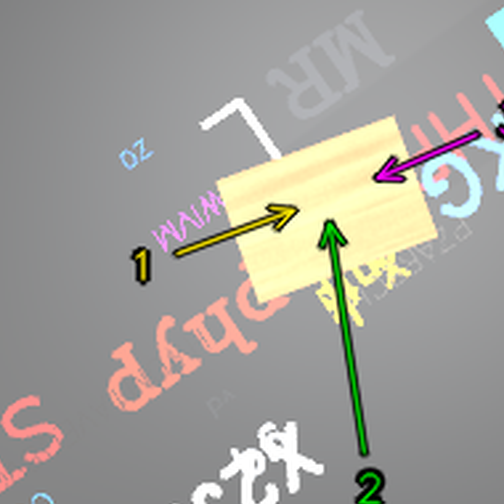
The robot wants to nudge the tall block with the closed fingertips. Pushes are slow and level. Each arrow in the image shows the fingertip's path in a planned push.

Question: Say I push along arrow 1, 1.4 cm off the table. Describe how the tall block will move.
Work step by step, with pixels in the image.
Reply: The push goes from (176, 253) to (293, 210).
In the image, it goes mostly right.
The center of mass is at (326, 201).
The push's line passes through the center of mass.
Pushing right, through the center of mass, slides it with almost no turn.
Answer: It slides along with almost no turn.
